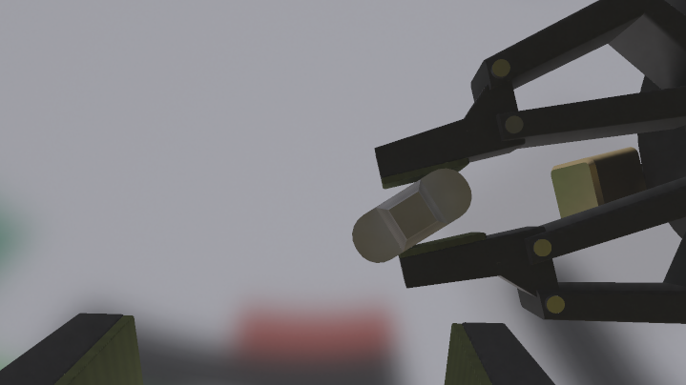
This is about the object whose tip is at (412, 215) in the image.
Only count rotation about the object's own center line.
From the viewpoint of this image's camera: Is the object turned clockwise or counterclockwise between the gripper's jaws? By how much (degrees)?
Counterclockwise, 19 degrees
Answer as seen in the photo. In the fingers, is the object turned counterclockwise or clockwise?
Counterclockwise
